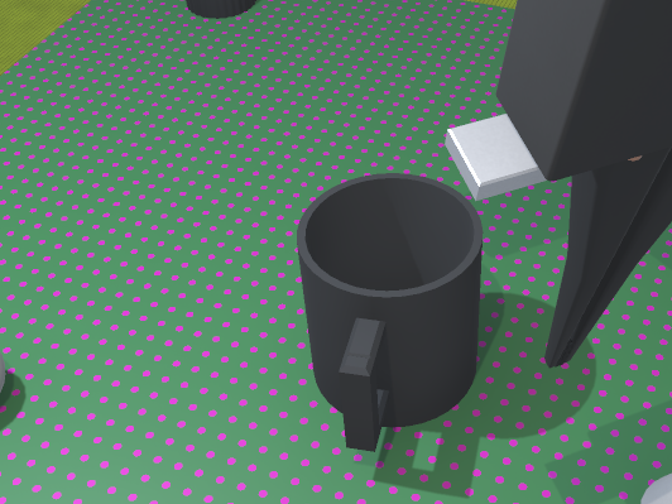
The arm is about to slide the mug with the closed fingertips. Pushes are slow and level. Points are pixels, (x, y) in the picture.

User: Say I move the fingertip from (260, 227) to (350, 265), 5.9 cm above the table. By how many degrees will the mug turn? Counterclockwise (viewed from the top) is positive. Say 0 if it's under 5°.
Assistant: 0
